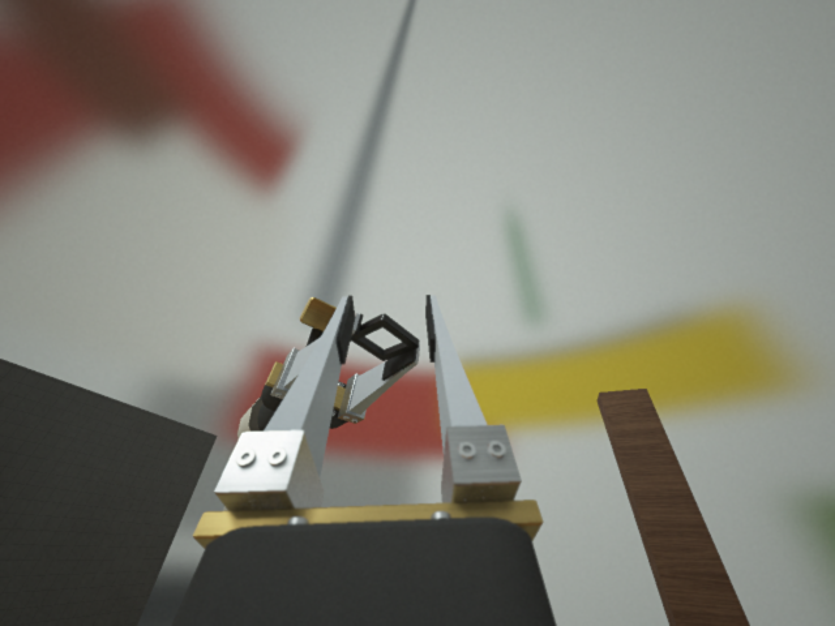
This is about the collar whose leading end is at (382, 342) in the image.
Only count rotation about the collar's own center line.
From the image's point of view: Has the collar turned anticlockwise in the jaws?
no
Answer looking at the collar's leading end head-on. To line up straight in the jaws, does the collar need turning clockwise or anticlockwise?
anticlockwise
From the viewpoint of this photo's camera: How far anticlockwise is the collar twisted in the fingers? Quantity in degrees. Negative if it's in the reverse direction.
-13
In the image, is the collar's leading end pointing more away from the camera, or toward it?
toward
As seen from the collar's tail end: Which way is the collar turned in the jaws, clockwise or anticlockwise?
anticlockwise
